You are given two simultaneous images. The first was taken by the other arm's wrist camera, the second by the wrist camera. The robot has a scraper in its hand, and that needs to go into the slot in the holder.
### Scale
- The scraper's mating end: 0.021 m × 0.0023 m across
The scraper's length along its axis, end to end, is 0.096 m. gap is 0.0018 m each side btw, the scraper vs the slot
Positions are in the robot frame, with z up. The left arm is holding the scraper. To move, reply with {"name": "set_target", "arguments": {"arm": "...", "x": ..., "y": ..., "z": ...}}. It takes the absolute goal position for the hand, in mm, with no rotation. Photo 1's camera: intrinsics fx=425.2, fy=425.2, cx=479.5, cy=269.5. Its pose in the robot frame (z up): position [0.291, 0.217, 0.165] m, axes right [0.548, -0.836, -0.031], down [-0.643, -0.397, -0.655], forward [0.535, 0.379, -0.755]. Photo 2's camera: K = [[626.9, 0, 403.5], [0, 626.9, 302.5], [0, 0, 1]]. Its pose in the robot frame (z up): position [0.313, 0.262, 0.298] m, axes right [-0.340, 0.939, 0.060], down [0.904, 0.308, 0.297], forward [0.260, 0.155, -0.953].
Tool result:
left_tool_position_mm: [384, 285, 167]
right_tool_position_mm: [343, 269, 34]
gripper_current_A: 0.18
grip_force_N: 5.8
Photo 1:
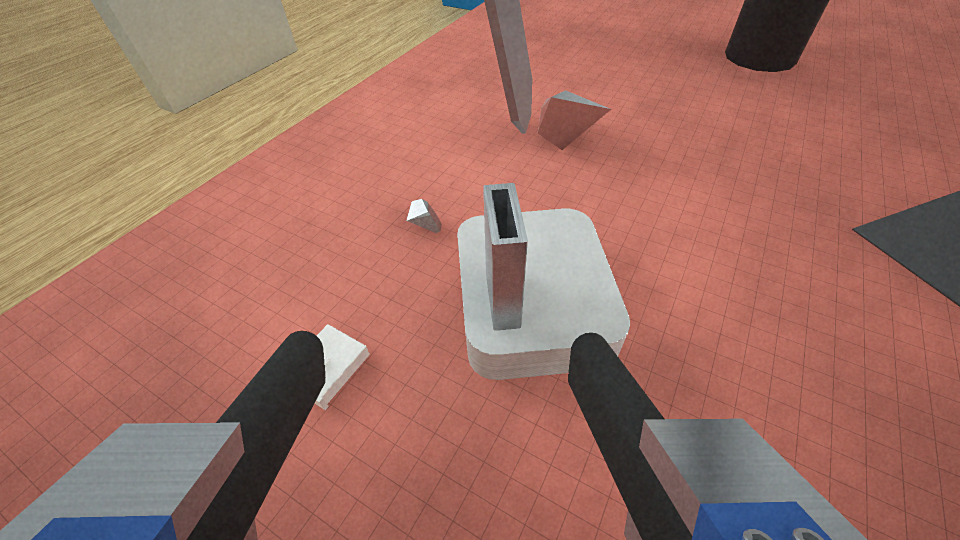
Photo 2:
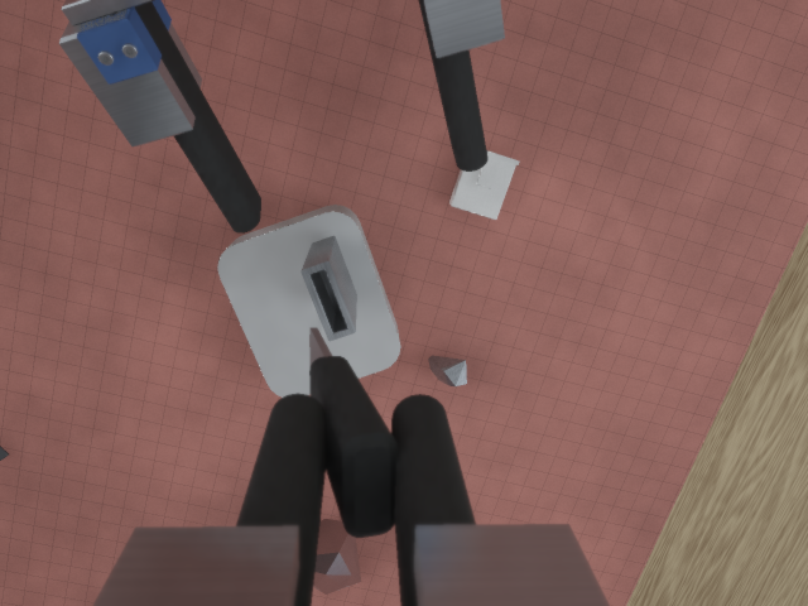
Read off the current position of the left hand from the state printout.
[384, 285, 167]

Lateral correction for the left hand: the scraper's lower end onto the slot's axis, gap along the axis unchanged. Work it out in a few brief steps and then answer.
Now at [384, 285, 167]
Move by [-10, 1, 0]
x: 384 - 10 = 374
y: 285 + 1 = 286
z: 167 + 0 = 167
Answer: {"name": "set_target", "arguments": {"arm": "left", "x": 374, "y": 286, "z": 167}}

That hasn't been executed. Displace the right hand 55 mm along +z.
{"name": "set_target", "arguments": {"arm": "right", "x": 343, "y": 269, "z": 89}}
